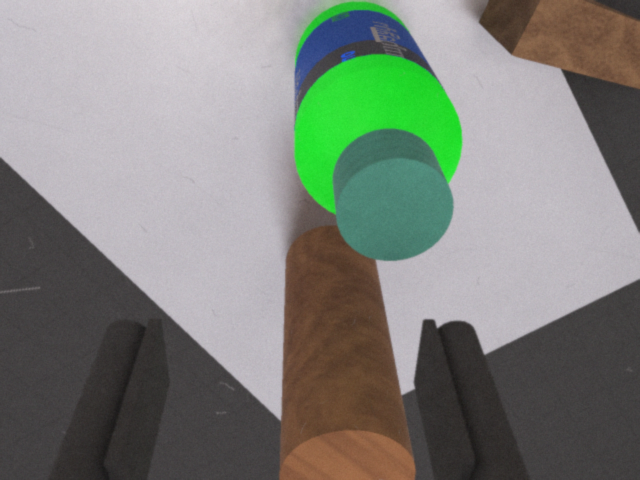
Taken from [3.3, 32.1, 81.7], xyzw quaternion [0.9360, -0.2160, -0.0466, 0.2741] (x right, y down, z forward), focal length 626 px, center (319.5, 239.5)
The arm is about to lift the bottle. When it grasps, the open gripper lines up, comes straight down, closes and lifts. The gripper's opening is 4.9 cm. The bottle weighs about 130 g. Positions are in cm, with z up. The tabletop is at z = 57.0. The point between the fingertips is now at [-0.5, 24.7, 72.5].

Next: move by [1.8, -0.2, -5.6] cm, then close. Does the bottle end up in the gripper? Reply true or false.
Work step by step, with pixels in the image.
Open fingertips: [264, 189] and [447, 191]
Their height above the table: 10.0 cm
Way in: clear.
The fingers overlap it by 1.9 cm from their tips.
Width at the pads: 2.9 cm
Once gripped, the pads press on it head-on.
Weight: about 130 g
Center of mass: [367, 110], 0.4 cm horizontally from the middle of where it's gripped
The pads can hold that.
Answer: true
